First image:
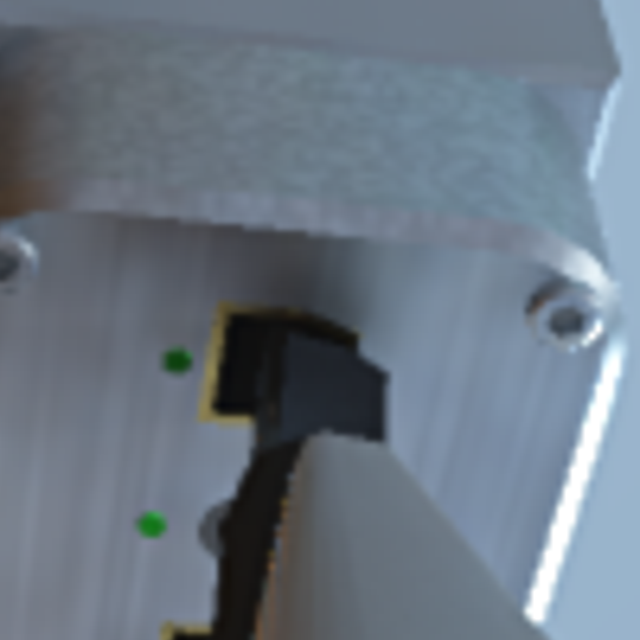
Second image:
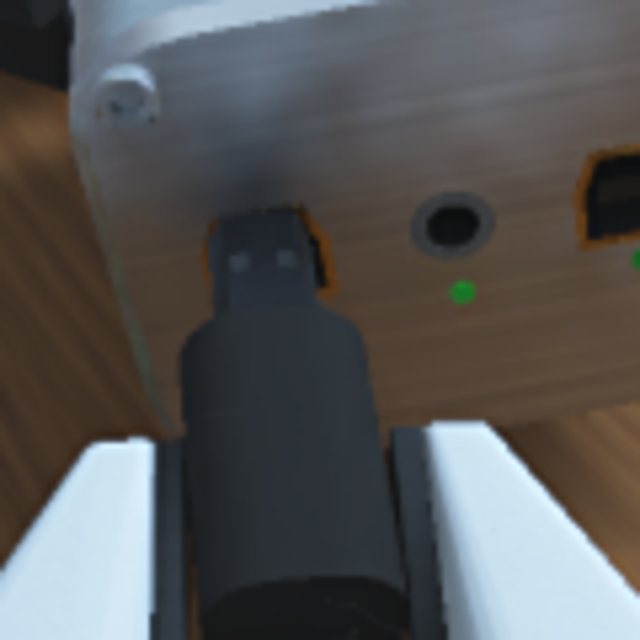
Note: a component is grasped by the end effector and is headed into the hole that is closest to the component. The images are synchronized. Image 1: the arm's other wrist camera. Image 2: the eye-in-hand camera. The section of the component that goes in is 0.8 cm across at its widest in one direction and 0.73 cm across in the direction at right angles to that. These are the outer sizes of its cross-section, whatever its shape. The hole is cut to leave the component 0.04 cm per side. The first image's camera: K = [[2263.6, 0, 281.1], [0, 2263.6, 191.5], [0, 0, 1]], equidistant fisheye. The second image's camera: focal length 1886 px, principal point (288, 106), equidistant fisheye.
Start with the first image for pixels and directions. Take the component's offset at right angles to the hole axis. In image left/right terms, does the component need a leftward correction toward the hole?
Yes

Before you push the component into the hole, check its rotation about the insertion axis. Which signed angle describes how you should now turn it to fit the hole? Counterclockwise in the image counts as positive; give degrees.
+8°

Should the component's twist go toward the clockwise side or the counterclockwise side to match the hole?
counterclockwise

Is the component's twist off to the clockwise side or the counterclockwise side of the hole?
clockwise
